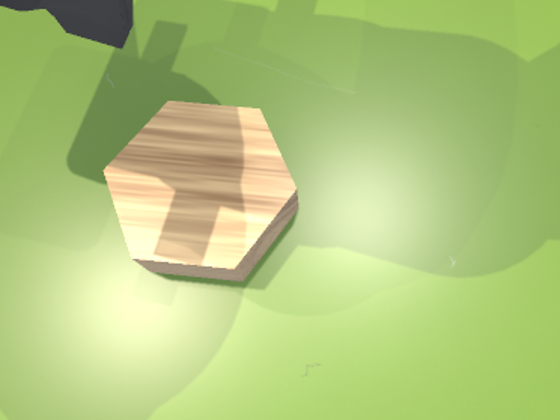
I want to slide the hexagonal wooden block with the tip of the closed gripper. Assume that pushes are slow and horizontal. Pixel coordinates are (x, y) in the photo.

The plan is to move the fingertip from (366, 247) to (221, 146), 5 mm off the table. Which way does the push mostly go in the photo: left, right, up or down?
left

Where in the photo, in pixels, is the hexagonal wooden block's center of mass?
(205, 190)

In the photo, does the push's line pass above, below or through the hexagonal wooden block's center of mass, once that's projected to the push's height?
Above it

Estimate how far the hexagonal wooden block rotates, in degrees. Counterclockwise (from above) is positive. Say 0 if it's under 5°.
47
